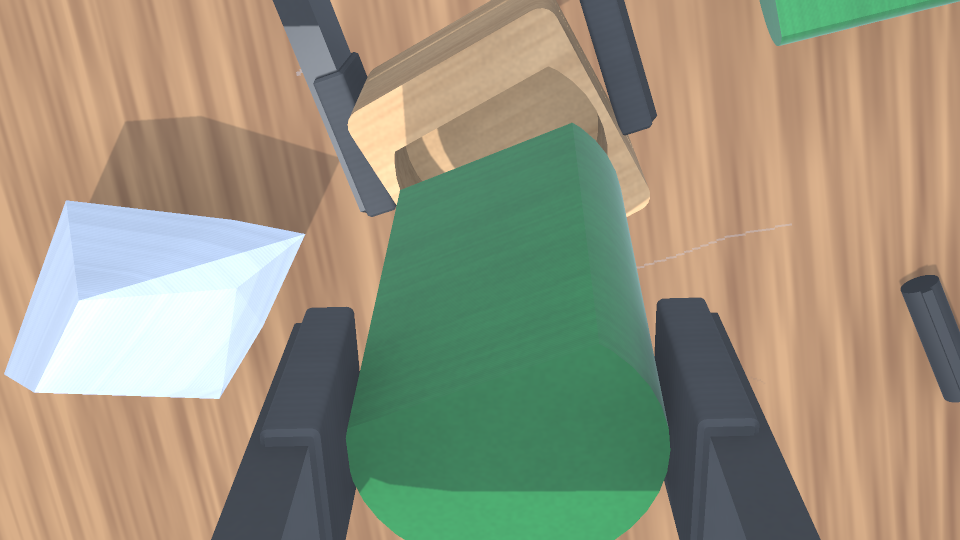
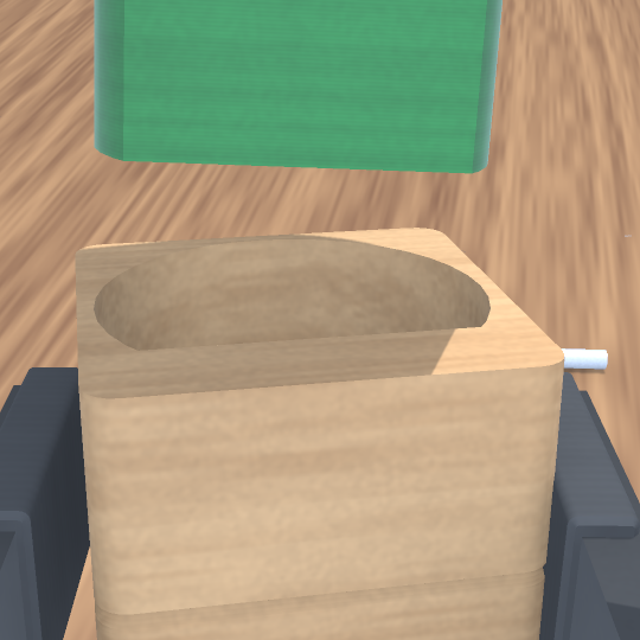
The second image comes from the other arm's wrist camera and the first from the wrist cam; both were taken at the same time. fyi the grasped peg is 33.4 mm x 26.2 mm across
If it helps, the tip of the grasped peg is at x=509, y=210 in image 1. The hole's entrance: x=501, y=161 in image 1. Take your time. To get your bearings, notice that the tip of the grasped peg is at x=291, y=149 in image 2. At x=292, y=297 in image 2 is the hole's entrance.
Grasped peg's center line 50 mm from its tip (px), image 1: x=507, y=427
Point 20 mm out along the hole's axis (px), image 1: x=501, y=208
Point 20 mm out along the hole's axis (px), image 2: x=291, y=63
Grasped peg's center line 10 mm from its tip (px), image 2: x=296, y=29
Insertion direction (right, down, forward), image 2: [0.00, 0.93, 0.36]
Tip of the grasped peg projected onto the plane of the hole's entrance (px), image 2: x=291, y=282
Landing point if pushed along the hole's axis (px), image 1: x=509, y=182
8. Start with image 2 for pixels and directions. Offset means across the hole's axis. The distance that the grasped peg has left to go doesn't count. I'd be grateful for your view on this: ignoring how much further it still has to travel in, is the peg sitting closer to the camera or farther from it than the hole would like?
farther
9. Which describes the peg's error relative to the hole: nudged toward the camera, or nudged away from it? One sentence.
It's nudged away from the camera.
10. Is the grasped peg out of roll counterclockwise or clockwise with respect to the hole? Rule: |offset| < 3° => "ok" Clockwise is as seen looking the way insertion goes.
Clockwise
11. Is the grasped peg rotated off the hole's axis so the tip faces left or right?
Left
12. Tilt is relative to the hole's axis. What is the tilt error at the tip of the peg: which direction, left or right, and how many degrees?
Left, 3°
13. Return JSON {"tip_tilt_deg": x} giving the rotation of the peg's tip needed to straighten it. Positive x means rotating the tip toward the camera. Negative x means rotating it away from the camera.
{"tip_tilt_deg": -5}
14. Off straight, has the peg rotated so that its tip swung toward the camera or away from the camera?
Toward the camera
